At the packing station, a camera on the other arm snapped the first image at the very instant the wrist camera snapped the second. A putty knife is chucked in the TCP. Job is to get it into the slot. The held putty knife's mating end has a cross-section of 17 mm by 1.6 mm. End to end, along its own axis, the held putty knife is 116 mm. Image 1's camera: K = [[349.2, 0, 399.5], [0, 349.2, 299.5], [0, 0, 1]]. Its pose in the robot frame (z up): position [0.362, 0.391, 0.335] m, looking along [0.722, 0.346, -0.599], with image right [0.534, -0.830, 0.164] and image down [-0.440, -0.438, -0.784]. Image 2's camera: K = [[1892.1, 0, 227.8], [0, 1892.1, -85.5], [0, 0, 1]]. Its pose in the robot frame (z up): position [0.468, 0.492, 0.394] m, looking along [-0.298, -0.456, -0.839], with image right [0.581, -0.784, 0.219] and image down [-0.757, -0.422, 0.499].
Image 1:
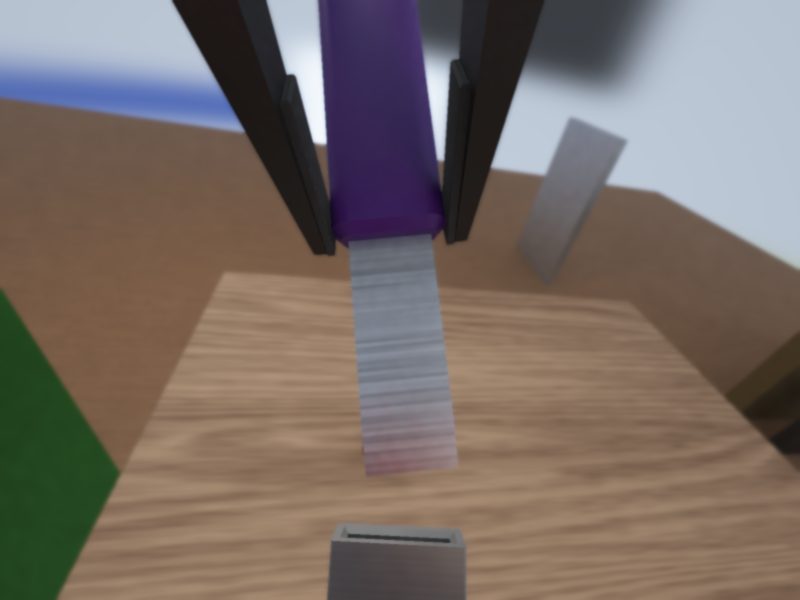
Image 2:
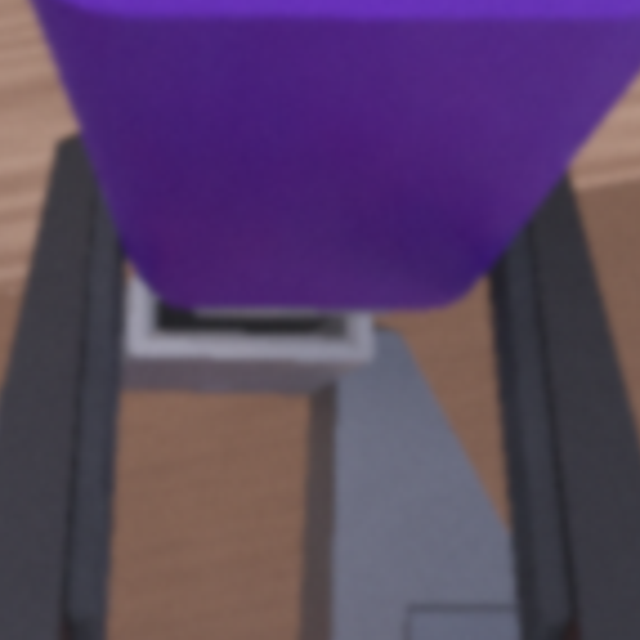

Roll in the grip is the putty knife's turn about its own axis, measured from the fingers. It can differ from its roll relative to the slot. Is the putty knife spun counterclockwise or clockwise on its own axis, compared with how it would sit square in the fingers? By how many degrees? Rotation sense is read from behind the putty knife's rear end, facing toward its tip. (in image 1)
0°
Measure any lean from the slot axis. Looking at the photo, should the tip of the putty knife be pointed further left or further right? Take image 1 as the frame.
It should be pointed further left.
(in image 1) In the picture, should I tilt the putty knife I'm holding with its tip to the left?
Yes
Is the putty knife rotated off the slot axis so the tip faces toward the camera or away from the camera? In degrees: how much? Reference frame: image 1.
Away, 1°
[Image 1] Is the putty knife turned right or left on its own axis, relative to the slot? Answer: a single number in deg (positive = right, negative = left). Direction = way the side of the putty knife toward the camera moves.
0
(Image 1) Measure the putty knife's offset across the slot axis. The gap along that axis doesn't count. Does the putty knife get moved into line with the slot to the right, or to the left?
left
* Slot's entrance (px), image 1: (398, 534)
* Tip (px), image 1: (412, 471)
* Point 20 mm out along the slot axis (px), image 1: (403, 415)
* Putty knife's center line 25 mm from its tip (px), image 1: (399, 334)
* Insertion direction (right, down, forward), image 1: [-0.04, 0.98, -0.21]
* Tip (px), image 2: (291, 310)
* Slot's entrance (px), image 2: (252, 317)
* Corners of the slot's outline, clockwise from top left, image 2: (155, 299), (348, 304), (349, 336), (154, 330)
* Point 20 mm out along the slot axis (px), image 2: (285, 285)
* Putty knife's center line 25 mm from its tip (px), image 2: (298, 267)
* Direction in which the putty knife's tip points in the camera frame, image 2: [0.01, 0.33, 0.94]
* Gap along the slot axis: 11 mm
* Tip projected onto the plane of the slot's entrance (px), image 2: (274, 326)
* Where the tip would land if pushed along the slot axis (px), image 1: (410, 536)
